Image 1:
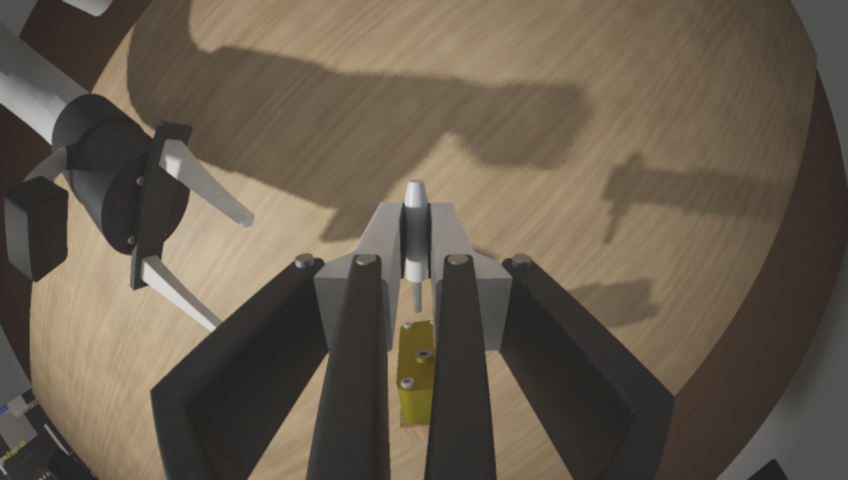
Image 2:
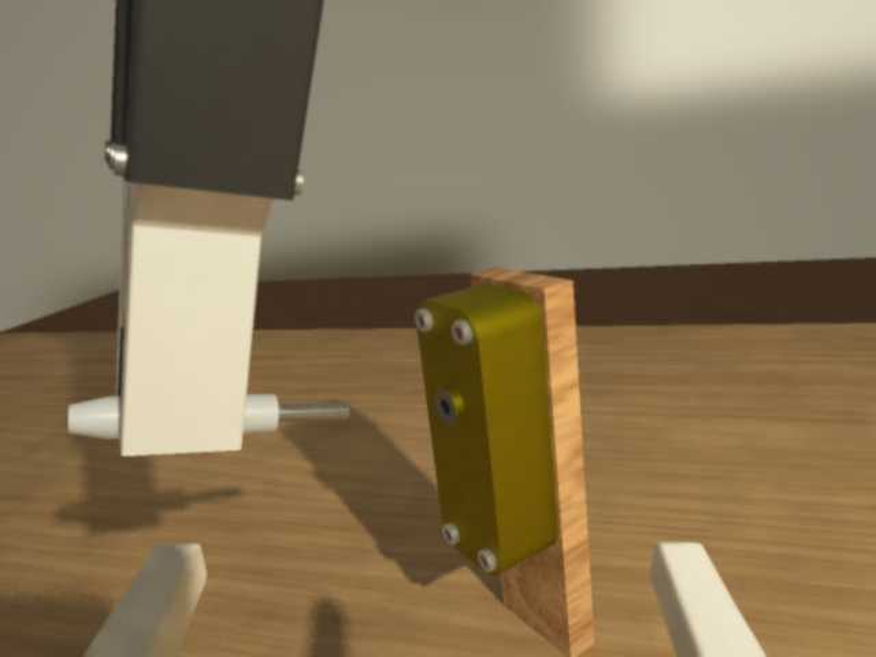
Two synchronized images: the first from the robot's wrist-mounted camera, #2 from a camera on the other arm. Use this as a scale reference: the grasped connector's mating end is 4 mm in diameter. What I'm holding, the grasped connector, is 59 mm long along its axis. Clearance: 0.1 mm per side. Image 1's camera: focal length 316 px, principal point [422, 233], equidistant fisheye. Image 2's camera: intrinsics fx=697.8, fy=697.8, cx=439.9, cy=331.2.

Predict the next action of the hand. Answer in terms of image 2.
Tilt the grasped connector's tail end 17° toward the bottom of the picture, pivoting on its tip. Shift the grasped connector 7.2 mm toward the bottom of the picture and 3.2 mm away from the viewer. Then slide it straight in.
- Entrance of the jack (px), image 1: [424, 353]
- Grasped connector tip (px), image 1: [417, 311]
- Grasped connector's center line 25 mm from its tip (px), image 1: [416, 262]
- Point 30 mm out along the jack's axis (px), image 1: [415, 298]
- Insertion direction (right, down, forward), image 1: [0.13, 0.98, 0.13]
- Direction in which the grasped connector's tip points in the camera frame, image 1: [0.00, 0.92, 0.38]
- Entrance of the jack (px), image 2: [445, 407]
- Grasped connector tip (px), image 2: [349, 410]
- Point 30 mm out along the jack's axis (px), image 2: [341, 446]
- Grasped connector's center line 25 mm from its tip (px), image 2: [242, 414]
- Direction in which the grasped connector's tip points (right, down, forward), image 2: [0.89, 0.03, 0.46]
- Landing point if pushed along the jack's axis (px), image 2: [441, 378]
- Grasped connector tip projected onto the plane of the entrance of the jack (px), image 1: [425, 361]
